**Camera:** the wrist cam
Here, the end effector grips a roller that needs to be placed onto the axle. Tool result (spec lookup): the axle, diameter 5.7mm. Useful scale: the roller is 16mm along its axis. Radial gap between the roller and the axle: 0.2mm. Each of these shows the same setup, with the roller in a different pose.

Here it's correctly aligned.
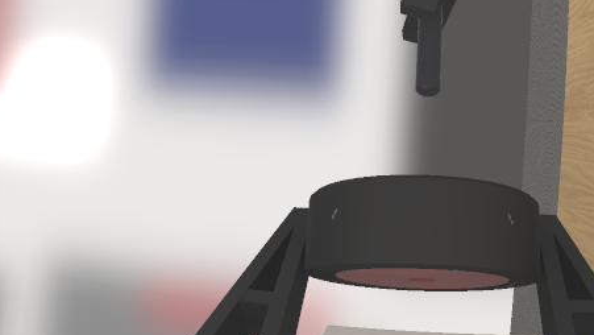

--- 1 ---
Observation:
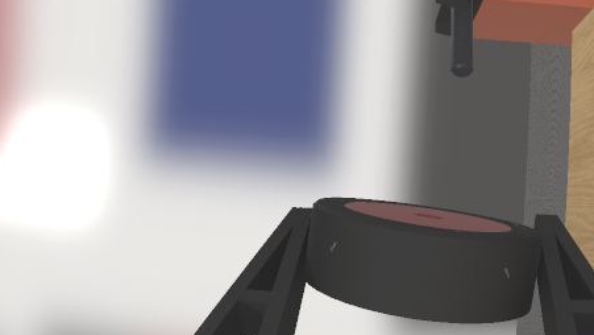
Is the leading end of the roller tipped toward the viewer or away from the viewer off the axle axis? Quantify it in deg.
25° toward
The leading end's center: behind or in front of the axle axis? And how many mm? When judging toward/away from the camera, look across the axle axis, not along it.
5.1 mm in front
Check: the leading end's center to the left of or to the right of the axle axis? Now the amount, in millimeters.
6.9 mm left
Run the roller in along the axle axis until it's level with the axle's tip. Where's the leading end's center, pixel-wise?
[433, 60]
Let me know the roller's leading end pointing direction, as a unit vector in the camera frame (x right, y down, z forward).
[0.15, -0.99, 0.06]

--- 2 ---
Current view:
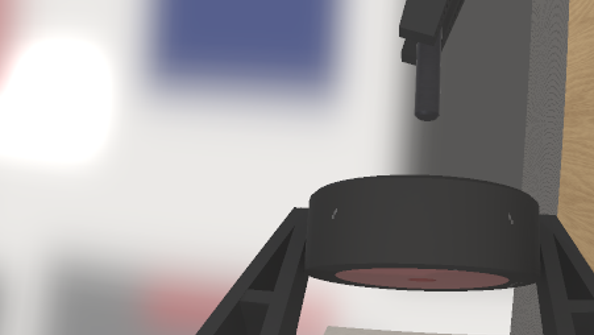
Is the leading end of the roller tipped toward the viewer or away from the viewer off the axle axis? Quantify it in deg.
0°
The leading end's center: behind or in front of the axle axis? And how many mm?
1.2 mm in front
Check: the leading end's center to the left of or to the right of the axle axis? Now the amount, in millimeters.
0.0 mm
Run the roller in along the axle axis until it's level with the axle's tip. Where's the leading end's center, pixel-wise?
[427, 115]
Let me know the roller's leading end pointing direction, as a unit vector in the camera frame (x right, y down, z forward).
[0.03, -0.93, 0.37]

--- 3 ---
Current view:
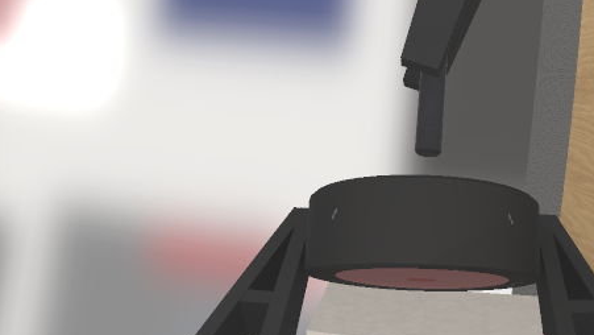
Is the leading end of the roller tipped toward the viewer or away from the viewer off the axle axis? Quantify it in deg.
4° away
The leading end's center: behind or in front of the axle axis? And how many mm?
3.1 mm behind
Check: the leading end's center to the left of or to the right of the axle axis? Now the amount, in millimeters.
0.0 mm
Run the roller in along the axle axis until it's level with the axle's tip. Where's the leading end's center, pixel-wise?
[427, 157]
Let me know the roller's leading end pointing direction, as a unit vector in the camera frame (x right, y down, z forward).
[0.03, -0.93, 0.37]

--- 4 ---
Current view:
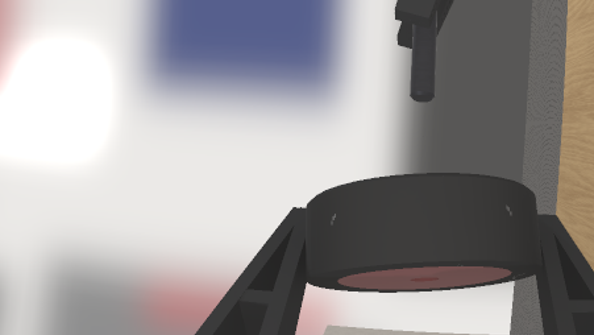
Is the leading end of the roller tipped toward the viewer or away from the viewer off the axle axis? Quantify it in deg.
1° away
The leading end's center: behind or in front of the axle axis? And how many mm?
1.2 mm in front
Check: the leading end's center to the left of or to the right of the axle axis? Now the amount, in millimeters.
0.5 mm right
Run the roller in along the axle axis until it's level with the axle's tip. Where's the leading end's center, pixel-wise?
[424, 96]
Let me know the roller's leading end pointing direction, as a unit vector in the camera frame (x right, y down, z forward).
[-0.06, -0.92, 0.38]

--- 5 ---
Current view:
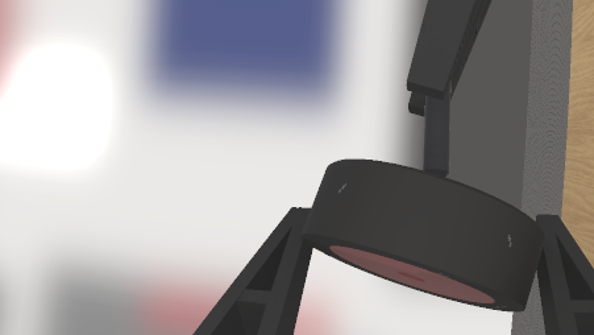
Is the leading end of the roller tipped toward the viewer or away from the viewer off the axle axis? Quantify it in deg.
0°
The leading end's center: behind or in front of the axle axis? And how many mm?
0.1 mm in front
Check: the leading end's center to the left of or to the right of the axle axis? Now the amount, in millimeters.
0.0 mm
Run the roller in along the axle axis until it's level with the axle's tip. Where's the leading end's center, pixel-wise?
[435, 175]
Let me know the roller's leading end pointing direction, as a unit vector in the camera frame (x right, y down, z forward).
[0.30, -0.88, 0.36]

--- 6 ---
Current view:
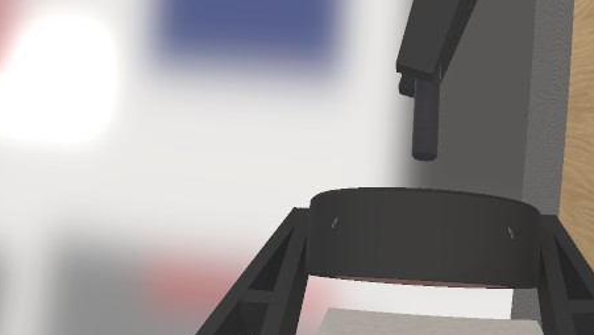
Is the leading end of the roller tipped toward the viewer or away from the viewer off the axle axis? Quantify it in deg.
3° toward
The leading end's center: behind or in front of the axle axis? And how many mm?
1.0 mm behind
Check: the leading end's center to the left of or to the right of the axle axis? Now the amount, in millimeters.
0.6 mm right
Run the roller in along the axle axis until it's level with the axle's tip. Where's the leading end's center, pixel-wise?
[427, 159]
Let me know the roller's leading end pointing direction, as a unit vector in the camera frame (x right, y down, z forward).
[0.06, -0.95, 0.29]

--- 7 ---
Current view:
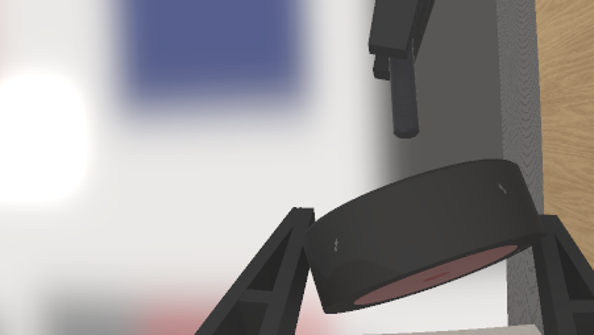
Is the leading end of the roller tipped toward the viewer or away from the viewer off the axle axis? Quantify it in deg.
0°
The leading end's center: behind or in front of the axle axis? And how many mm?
2.9 mm behind
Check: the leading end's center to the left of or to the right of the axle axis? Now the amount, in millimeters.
0.2 mm left
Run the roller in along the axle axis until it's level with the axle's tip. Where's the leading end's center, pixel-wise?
[406, 139]
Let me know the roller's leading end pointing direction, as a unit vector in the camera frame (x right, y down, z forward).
[-0.33, -0.88, 0.34]
